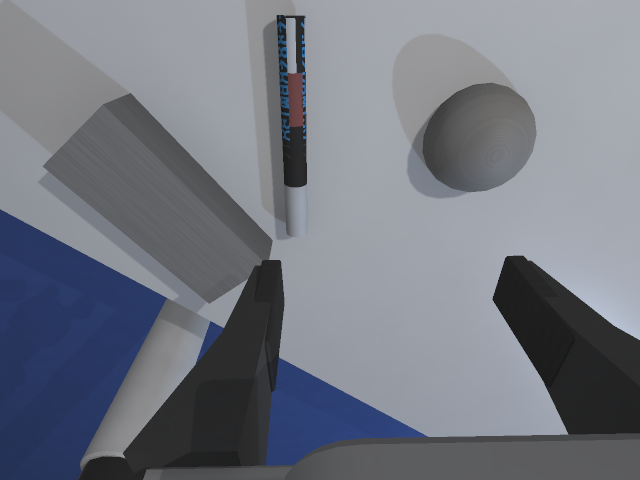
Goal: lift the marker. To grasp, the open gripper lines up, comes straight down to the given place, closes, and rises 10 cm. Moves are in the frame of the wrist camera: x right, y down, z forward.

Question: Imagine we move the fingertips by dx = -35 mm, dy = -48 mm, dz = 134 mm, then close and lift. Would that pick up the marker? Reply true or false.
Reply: false

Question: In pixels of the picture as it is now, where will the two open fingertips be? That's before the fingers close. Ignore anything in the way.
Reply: (251, 186) and (344, 184)

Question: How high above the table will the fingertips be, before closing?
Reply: 23 mm
